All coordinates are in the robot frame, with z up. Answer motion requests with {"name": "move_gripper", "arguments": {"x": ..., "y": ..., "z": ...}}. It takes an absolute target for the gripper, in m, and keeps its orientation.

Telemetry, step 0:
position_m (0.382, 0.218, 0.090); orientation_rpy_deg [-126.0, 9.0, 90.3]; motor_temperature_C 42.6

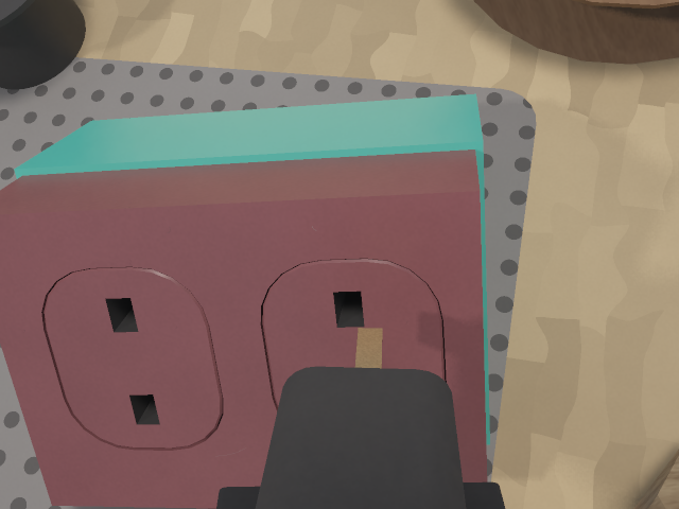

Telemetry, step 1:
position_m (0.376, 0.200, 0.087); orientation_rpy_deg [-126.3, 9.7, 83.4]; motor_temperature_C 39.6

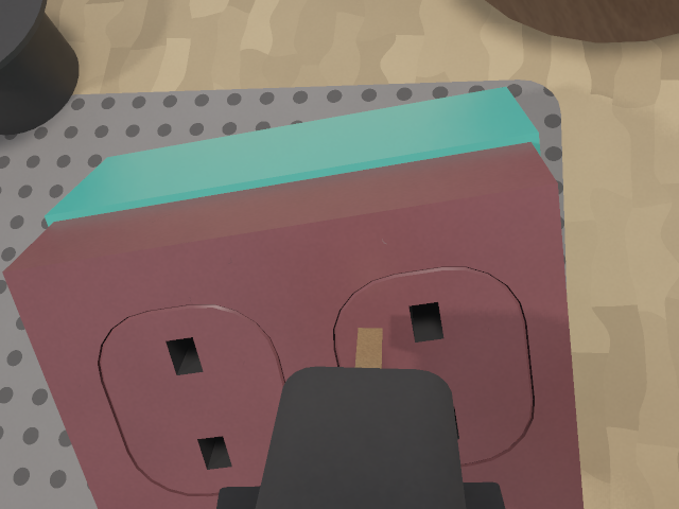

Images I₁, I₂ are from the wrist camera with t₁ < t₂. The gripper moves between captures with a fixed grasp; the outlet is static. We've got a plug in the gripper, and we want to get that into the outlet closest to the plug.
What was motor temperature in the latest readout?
39.6 C
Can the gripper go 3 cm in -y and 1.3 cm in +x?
{"name": "move_gripper", "arguments": {"x": 0.389, "y": 0.170, "z": 0.087}}
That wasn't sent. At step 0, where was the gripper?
(0.382, 0.218, 0.090)
